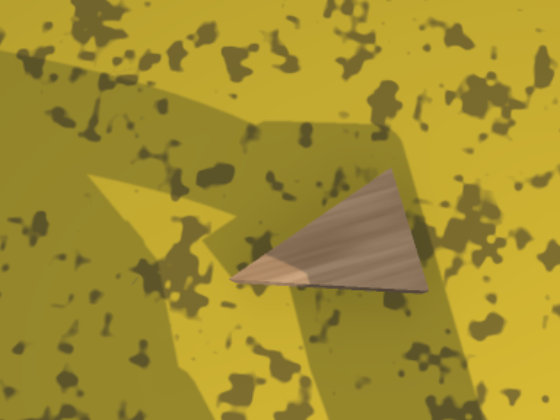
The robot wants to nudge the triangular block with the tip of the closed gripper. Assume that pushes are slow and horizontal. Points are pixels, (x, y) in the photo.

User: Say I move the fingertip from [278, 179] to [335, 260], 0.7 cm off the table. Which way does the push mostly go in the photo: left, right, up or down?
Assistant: down

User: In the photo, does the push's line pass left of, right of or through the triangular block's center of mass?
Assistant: Left of it

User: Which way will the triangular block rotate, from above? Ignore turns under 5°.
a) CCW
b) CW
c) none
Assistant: a
